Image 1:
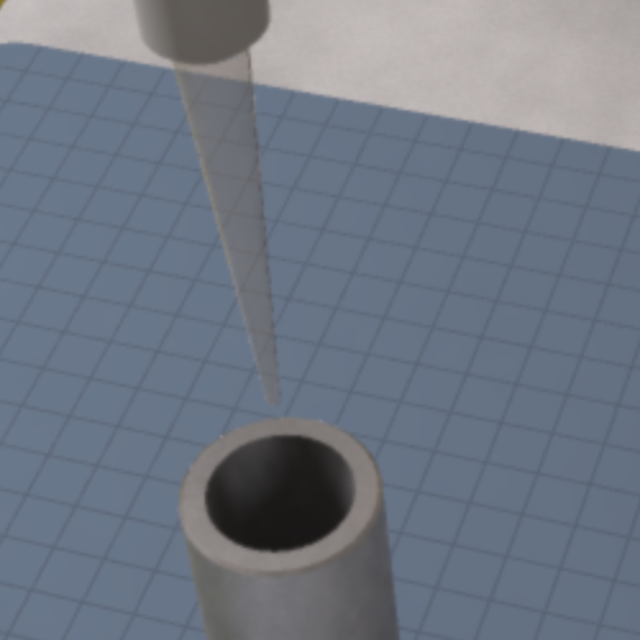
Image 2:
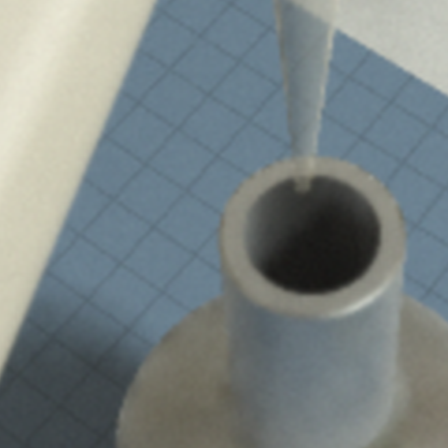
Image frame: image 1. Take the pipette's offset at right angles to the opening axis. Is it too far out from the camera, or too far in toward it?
Too far out from the camera, 0.7 mm.
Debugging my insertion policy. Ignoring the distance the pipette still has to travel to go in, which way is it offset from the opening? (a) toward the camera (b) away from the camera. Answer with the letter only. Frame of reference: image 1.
b
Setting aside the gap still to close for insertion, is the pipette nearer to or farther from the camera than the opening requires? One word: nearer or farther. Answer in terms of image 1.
farther
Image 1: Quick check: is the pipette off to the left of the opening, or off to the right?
It's off to the right.
